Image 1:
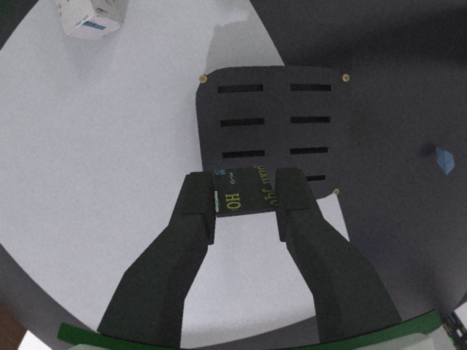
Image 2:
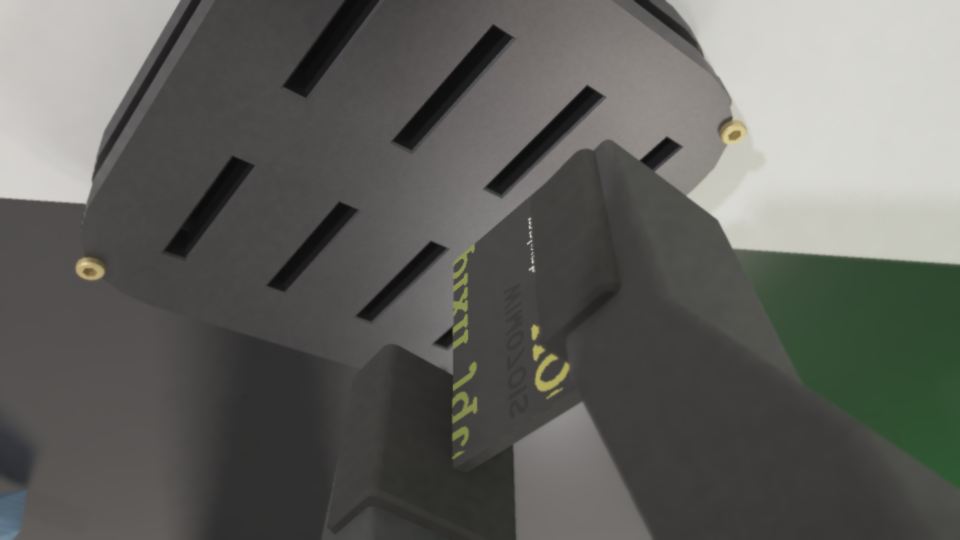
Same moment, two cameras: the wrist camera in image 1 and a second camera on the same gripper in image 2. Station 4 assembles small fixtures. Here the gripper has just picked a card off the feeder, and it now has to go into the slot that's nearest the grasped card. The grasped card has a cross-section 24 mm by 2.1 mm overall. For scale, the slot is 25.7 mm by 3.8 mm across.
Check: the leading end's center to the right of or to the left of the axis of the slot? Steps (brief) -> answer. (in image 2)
Leading end at [516, 215], slot at [450, 93]
Gap along the axis ≈ 29.2 mm
Pushed straight in, it lands at [482, 81]
Its miss has a component of 33.8 px to the right
Scale that way ≈ 6.47 px/mm
Offset = 33.8 / 6.47 = 5.2 mm
Answer: right
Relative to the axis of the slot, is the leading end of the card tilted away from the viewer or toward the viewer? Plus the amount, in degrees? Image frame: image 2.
3 deg away
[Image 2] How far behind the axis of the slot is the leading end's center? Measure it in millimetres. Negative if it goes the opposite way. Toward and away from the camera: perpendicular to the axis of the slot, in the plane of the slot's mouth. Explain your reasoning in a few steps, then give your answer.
Image 2: leading end at [516, 215], slot at [450, 93]
Image 1: leading end at [238, 169], slot at [243, 154]
Let g be the gap along the axis, d the offset away from image 2's camera, and s the offset to the right in image 2
s ≈ 5.2 mm
In image 2 it looks 17.1 mm out along the axis: 0.61 g + 0.79 d - 0.03 s = 17.1
In image 1 it looks 6.8 mm out along the axis: 0.34 g - 0.61 d - 0.71 s = 6.8
Solving: g = 29.4 mm, d = -0.8 mm
Answer: -0.8
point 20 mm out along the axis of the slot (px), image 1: [246, 167]
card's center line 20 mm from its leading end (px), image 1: [244, 193]
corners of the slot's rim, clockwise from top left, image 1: [222, 152], [264, 150], [265, 156], [222, 158]
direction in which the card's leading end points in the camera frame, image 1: [-0.10, -0.52, 0.85]
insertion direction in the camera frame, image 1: [-0.03, -0.42, 0.91]
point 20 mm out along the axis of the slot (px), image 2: [468, 181]
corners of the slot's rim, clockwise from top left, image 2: [493, 27], [512, 39], [411, 152], [392, 142]
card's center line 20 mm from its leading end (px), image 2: [523, 337]
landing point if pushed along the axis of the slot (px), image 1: [236, 150]
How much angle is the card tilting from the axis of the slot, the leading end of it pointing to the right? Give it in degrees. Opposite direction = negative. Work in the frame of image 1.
-3
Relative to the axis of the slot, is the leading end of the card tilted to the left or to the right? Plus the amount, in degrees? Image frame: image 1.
3 deg left
